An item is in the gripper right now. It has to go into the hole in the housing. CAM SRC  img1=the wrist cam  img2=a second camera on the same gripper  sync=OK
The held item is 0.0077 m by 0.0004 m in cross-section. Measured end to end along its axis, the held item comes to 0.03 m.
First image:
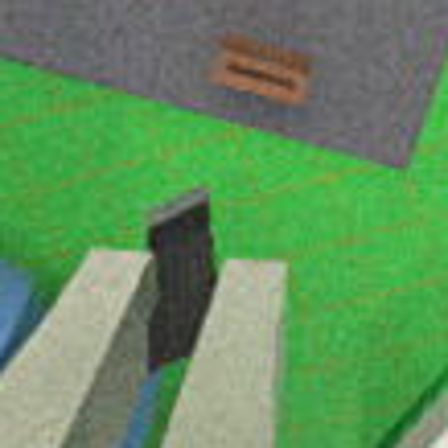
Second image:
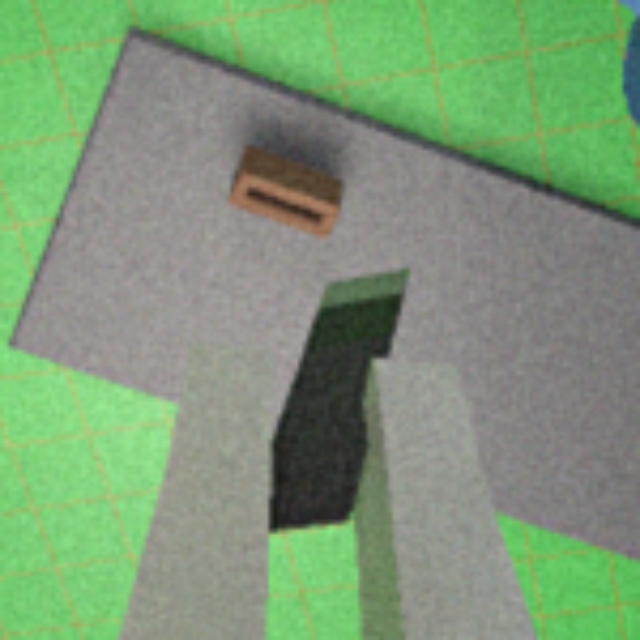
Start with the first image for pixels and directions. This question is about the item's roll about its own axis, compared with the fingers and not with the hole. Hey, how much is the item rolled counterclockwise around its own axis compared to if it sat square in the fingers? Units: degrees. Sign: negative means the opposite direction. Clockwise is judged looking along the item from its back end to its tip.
+26

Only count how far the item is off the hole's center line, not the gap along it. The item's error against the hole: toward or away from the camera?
Away

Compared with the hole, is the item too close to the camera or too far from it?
Too far

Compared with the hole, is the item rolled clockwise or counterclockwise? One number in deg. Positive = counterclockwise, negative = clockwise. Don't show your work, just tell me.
+41

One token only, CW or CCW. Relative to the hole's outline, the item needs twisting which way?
CW

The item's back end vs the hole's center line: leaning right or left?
Right

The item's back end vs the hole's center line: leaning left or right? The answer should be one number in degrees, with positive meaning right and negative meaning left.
+10

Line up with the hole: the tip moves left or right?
Right

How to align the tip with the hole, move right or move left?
Right

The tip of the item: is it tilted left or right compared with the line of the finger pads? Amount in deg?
13° left
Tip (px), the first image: x=176, y=197
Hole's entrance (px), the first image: x=261, y=77
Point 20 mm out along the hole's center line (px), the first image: x=245, y=144
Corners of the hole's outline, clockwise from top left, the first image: x=229, y=64, x=294, y=83, x=292, y=91, x=227, y=72
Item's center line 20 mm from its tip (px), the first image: x=182, y=295
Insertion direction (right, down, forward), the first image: [0.01, -0.57, 0.82]
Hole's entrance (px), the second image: x=284, y=206
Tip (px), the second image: x=367, y=278
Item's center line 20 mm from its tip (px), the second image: x=324, y=424
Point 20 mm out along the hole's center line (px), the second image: x=271, y=322
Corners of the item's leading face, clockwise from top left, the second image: x=326, y=283, x=408, y=268, x=409, y=272, x=328, y=287
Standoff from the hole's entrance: 20.7 mm
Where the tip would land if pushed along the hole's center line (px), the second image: x=366, y=163
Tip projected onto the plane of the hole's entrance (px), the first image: x=200, y=124
